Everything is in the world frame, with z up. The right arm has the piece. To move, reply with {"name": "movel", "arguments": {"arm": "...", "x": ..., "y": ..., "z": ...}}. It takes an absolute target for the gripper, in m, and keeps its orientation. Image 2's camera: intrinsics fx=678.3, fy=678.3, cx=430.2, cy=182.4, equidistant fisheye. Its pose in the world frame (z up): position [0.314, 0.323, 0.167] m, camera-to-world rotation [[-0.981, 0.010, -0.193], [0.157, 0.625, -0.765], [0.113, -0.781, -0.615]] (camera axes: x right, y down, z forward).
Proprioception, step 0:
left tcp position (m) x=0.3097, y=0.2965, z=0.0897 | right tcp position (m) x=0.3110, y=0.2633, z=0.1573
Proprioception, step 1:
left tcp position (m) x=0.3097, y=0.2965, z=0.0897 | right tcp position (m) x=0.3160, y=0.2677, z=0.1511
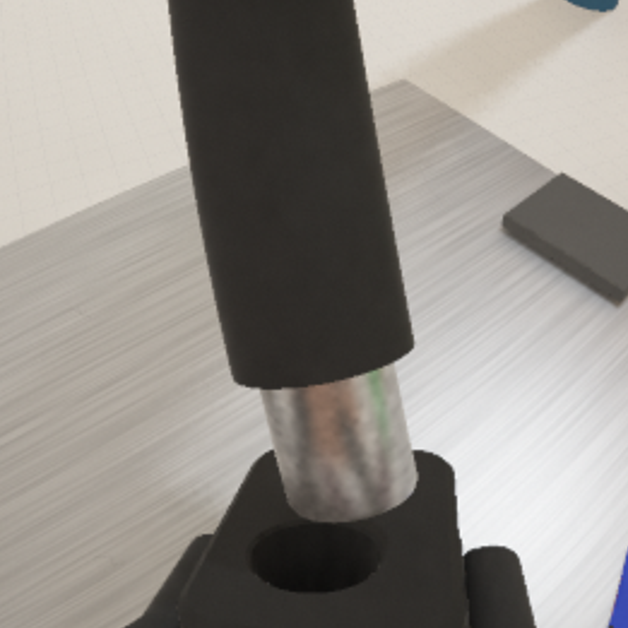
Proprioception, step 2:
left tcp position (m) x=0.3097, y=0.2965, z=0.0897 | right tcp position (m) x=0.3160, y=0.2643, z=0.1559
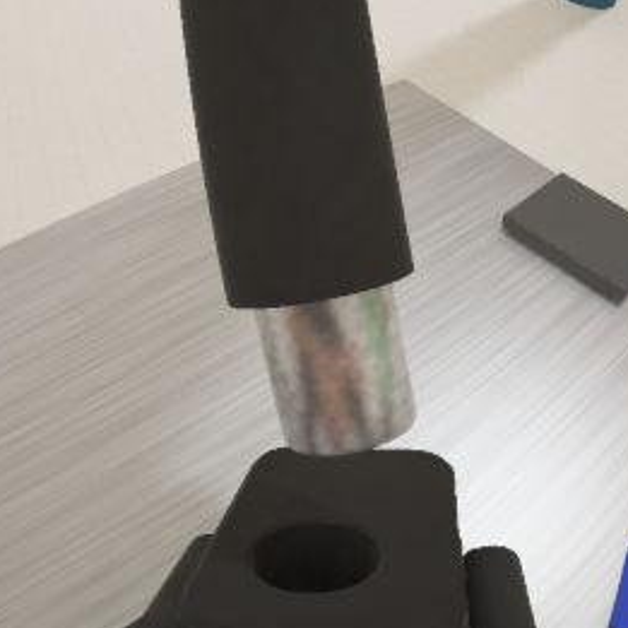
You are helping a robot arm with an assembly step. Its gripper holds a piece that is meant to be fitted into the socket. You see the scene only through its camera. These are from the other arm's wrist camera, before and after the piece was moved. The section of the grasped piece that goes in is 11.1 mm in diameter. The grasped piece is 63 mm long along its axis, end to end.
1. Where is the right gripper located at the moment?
x=0.3160, y=0.2643, z=0.1559
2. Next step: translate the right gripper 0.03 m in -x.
{"name": "movel", "arguments": {"arm": "right", "x": 0.2860, "y": 0.2643, "z": 0.1559}}
